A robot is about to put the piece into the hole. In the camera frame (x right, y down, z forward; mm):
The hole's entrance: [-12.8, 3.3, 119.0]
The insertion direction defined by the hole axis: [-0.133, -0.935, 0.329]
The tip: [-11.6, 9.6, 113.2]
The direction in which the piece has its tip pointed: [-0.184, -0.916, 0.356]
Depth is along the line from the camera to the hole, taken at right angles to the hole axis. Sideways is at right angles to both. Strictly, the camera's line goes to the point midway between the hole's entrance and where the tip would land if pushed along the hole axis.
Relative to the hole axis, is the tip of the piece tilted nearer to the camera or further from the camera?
Further
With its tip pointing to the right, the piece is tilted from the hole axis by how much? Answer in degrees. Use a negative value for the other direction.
-3
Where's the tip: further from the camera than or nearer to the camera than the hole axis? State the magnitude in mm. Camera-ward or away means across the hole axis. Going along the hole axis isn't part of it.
3.4 mm nearer
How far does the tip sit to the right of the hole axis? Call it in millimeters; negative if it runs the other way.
0.0
